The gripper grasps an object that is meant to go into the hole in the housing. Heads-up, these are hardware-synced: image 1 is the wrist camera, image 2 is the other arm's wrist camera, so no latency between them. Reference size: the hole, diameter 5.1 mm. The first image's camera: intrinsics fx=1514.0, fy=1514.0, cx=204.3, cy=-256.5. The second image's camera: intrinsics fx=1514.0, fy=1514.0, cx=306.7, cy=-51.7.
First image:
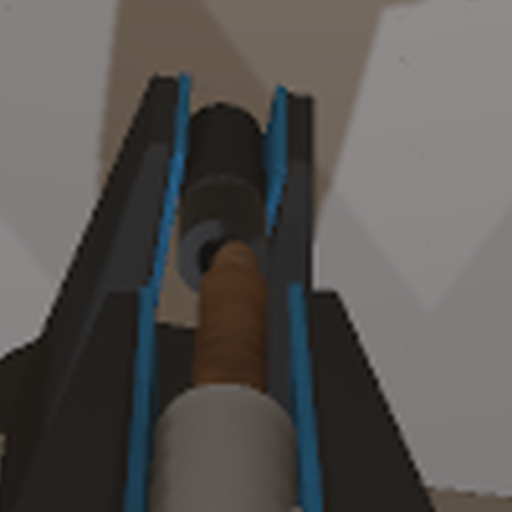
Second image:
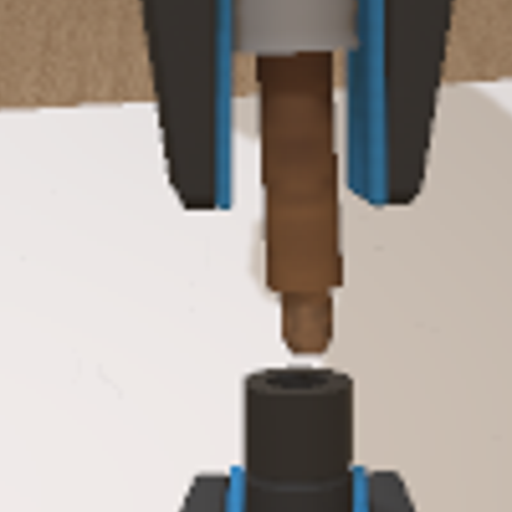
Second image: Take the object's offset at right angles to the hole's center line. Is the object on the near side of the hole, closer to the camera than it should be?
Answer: No
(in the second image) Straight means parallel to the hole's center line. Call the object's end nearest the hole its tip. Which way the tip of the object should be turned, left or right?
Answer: It should be turned to the left.
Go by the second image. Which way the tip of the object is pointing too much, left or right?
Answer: It points too much to the right.
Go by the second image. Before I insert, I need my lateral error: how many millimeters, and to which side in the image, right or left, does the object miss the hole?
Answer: 1 mm, right
